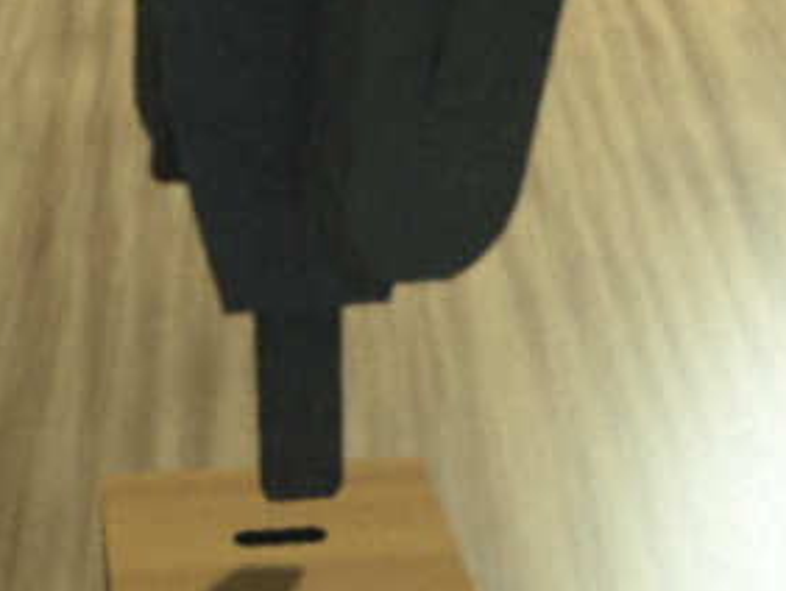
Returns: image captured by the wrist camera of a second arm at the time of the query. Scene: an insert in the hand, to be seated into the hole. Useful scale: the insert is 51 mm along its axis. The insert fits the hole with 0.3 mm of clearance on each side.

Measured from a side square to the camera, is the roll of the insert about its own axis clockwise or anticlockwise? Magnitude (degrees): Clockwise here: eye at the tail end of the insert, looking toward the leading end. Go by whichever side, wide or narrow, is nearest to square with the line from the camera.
7.8 deg anticlockwise

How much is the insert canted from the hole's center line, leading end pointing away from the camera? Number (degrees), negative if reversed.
-2.3

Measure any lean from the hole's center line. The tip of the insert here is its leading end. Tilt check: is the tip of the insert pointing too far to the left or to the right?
right

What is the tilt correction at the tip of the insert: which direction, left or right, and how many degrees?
Left, 2.3°

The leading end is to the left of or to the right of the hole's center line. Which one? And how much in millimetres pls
1.1 mm right

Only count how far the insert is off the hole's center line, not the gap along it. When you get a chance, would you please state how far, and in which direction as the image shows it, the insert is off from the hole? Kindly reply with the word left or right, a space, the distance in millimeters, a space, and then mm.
right 1.1 mm

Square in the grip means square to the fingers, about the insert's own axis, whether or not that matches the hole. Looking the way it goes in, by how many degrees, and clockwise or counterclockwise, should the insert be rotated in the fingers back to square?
It should be rotated 23.1° counterclockwise back to square.

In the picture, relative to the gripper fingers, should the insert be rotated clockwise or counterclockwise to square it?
It should be rotated counterclockwise.

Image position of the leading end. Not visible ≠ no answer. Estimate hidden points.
[302, 496]

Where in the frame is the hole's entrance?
[280, 536]

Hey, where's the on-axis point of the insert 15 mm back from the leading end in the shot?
[296, 231]

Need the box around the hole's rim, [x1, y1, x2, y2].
[232, 526, 327, 547]

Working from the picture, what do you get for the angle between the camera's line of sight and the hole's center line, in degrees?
57.4

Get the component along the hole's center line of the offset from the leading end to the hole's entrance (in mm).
2.5

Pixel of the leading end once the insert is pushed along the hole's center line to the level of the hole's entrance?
[301, 535]

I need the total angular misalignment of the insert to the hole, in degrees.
3.2
